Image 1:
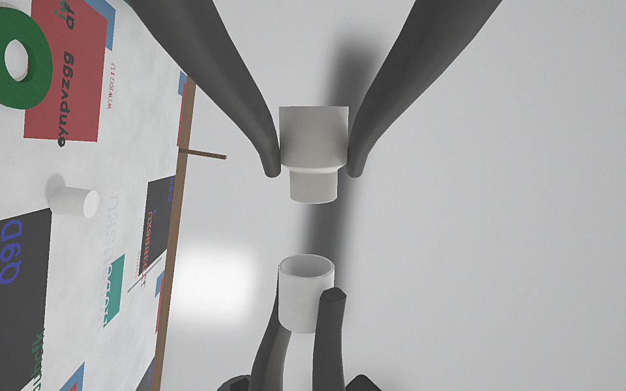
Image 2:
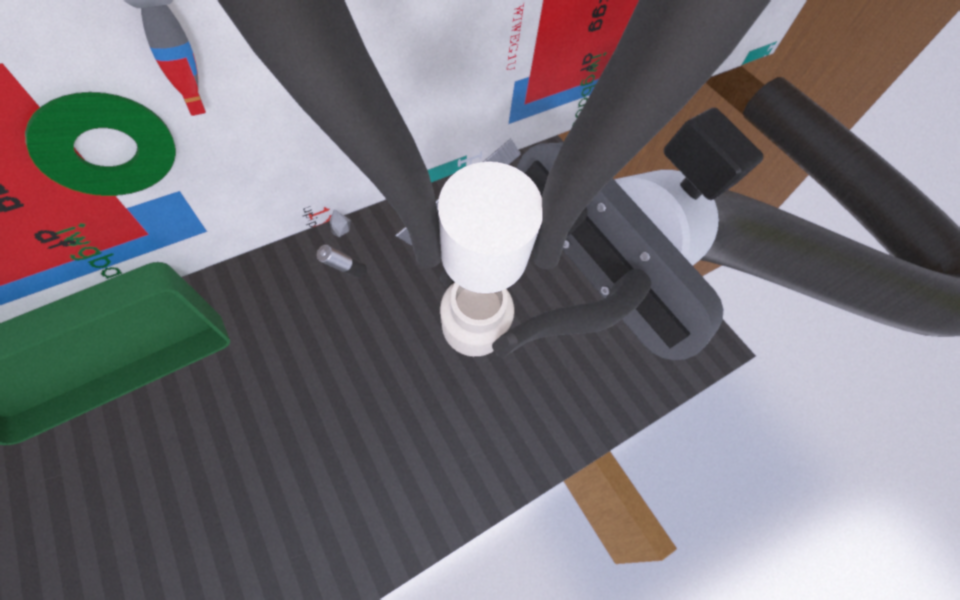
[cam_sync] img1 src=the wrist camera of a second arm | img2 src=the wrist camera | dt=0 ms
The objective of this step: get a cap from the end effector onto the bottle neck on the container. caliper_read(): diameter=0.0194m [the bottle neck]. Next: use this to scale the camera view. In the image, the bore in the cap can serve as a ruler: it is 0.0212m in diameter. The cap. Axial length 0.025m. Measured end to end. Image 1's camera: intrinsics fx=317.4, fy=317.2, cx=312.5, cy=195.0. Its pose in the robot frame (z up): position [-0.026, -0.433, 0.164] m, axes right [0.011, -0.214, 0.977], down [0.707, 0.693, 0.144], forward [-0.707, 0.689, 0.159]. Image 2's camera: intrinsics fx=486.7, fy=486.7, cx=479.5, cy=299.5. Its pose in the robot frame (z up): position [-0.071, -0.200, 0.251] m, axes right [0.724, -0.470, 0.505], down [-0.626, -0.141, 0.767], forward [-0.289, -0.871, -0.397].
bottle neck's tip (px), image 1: [313, 197]
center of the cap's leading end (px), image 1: [306, 265]
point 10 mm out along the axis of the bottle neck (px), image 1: [313, 220]
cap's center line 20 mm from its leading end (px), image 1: [305, 306]
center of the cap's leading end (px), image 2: [484, 252]
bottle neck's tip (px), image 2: [479, 297]
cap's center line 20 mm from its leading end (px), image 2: [489, 217]
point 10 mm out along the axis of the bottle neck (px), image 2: [480, 287]
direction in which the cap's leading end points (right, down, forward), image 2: [-0.05, 0.33, 0.94]
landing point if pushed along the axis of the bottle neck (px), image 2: [479, 286]
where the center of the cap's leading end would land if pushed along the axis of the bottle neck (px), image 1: [306, 198]
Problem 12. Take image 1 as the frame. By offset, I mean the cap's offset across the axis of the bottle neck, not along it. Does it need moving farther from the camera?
Yes.
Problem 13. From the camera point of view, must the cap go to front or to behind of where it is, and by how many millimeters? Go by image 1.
To behind, 2.2 mm
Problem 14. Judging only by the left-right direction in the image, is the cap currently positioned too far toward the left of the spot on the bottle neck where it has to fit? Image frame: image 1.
Yes
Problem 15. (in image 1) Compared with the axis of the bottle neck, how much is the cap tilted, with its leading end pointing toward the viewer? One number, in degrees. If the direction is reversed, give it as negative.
-1
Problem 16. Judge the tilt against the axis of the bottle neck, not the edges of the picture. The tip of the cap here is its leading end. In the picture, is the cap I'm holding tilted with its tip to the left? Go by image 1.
No
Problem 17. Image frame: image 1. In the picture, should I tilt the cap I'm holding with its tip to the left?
Yes
